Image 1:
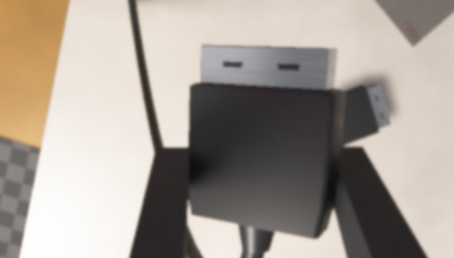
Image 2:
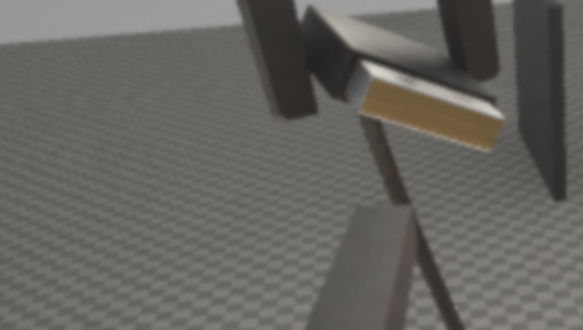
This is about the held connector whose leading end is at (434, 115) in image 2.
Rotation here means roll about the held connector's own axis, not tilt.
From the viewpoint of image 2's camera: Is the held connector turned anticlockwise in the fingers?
no
